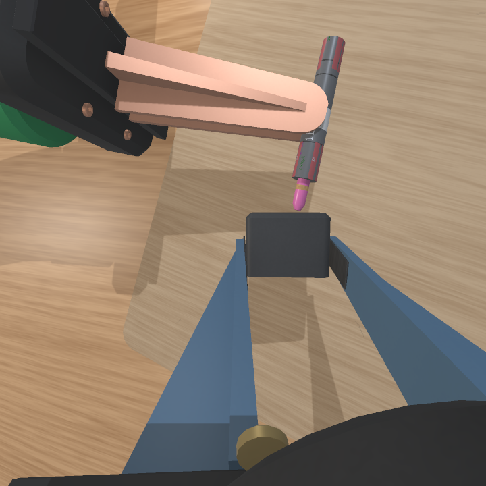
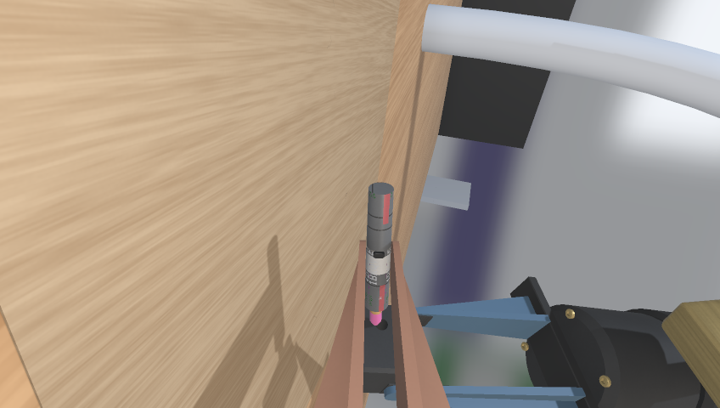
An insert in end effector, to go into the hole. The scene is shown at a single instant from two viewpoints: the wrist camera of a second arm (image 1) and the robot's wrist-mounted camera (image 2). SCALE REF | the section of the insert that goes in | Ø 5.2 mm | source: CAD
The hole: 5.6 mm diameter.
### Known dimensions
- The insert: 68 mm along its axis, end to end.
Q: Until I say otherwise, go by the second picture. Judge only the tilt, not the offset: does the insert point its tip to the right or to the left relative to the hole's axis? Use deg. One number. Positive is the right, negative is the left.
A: 6
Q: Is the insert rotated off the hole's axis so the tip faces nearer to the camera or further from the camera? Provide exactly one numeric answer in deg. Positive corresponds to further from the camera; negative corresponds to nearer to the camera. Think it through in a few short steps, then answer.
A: If it were straight, the insert would be seen about 29° from end-on
It's seen about 40° from end-on
Its back end leans 40 - 29 = 11° further from the camera, so its tip points nearer to the camera
Answer: -11
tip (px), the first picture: [297, 210]
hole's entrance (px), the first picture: [298, 212]
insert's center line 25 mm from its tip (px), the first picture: [310, 150]
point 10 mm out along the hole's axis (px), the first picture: [298, 187]
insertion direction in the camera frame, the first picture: [0.00, 0.99, 0.12]
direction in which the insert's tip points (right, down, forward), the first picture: [-0.20, 0.98, 0.07]
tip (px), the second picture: [375, 323]
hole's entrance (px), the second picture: [381, 324]
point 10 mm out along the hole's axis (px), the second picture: [384, 312]
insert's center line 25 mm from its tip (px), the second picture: [377, 281]
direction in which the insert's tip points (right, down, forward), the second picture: [-0.01, 0.85, 0.53]
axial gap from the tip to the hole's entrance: 0.9 mm
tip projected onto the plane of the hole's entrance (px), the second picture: [375, 324]
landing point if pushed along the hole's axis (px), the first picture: [297, 212]
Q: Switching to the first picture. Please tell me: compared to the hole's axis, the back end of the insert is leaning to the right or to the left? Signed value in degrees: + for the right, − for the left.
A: 11
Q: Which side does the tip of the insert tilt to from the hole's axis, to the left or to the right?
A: left
